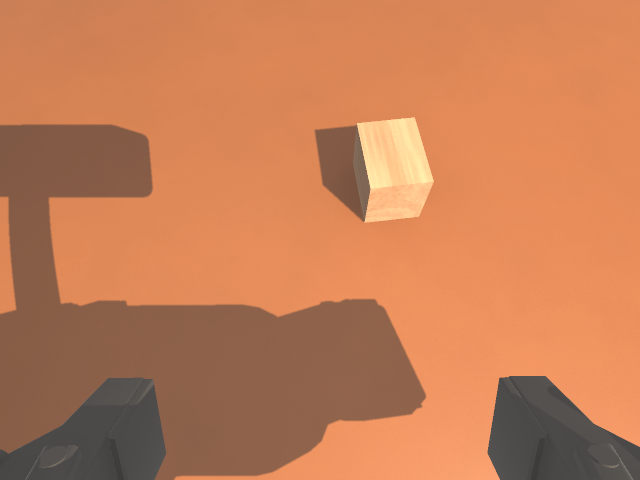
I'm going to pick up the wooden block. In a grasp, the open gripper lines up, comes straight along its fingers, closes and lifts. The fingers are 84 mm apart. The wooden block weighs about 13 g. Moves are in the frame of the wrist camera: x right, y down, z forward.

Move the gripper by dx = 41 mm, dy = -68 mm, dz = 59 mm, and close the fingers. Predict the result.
It's held firmly, and lifts cleanly.

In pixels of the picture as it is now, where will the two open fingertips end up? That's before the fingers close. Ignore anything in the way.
[321, 183] and [530, 180]

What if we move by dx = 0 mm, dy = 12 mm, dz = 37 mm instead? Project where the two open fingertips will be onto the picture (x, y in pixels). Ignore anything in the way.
[203, 402] and [446, 401]

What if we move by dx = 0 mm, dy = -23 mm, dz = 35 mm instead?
[201, 305] and [447, 303]

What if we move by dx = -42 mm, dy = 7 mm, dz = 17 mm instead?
[40, 416] and [323, 415]

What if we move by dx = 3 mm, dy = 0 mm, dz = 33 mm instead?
[208, 373] and [457, 371]
